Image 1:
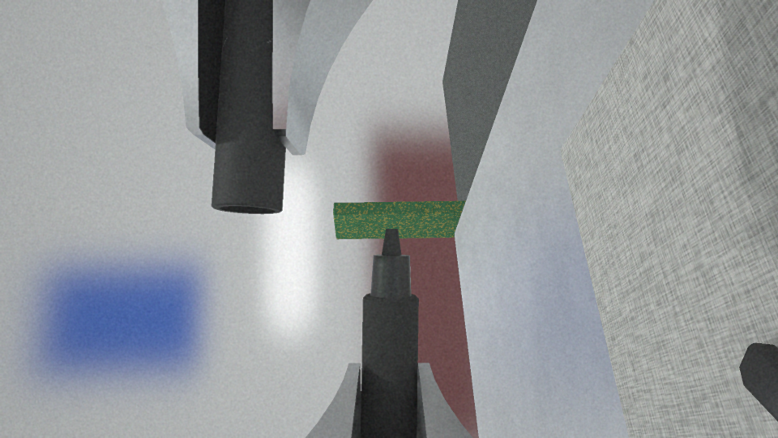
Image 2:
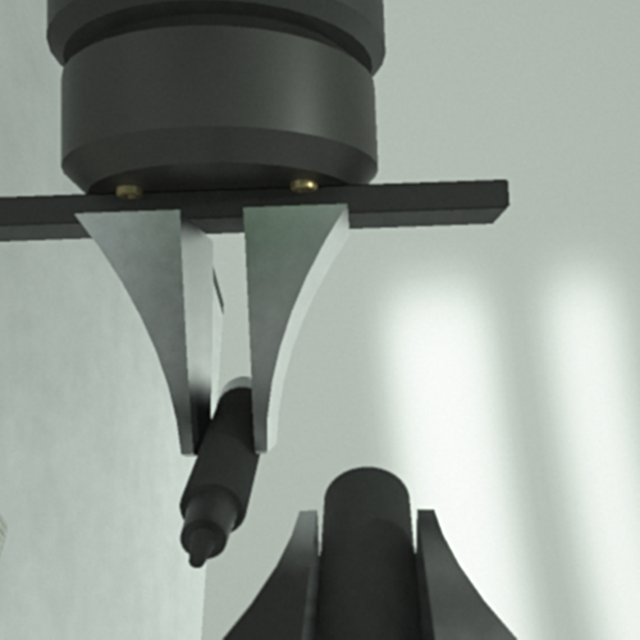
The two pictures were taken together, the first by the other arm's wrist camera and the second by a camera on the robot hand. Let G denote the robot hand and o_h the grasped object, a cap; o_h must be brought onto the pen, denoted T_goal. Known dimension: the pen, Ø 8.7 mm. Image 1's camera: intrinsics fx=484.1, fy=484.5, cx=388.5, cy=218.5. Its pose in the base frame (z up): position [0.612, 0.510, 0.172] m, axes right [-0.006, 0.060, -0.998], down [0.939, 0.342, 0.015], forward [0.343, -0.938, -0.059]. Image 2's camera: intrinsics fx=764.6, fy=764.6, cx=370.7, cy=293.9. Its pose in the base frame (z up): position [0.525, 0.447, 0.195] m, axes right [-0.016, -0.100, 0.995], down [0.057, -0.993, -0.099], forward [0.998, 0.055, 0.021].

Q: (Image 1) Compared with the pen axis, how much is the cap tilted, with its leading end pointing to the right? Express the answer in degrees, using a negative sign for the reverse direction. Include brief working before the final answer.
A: Leading end at [247, 210]
30 mm back along its center line: [256, 58]
If it were straight, that would be at [251, 52]
The difference has a component of 3.5 px to the right
At about 5.32 px/mm, that's 3.5 / 5.32 = 0.7 mm
Its rear end leans asin(0.7 / 30) = 1° that way, so its leading end points to the left
Final answer: -1

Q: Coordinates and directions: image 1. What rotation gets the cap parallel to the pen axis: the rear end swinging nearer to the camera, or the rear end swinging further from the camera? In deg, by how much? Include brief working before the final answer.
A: Leading end at [247, 210]
30 mm back along its center line: [256, 58]
If it were straight, that would be at [251, 52]
The difference has a component of 5.5 px further from the camera
At about 1.97 px/mm, that's 5.5 / 1.97 = 2.8 mm
Its rear end leans asin(2.8 / 30) = 5° that way, so its leading end points nearer to the camera
Final answer: nearer, 5°

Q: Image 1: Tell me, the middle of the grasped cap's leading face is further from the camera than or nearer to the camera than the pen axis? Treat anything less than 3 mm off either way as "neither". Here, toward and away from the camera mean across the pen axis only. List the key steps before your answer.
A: Image 1: leading end at [247, 210], pen at [391, 228]
Image 2: leading end at [367, 500], pen at [196, 561]
Let g be the gap along the axis, d the offset away from image 1's camera, and s the offset to the right in image 1
s ≈ -28.8 mm
In image 1 it looks 3.1 mm out along the axis: 1.0 g = 3.1
In image 2 it looks -14.2 mm out along the axis: 0.63 g + 0.69 d + 0.36 s = -14.2
Solving: g = 3.1 mm, d = -8.4 mm
Final answer: nearer

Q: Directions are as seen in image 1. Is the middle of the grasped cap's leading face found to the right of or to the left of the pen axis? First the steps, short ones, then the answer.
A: Leading end at [247, 210], pen at [391, 228]
Gap along the axis ≈ 3.0 mm
Pushed straight on, it lands at [247, 226]
Its miss has a component of 144.2 px to the left
Scale that way ≈ 5.0 px/mm
Offset = 144.2 / 5.0 = 28.8 mm
Final answer: left
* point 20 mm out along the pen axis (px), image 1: [393, 135]
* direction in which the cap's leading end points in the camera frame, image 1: [-0.03, 0.99, -0.12]
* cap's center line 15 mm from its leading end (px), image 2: [367, 574]
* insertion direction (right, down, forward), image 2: [-0.02, -0.31, 0.95]
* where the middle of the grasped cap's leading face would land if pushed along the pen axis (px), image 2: [366, 489]
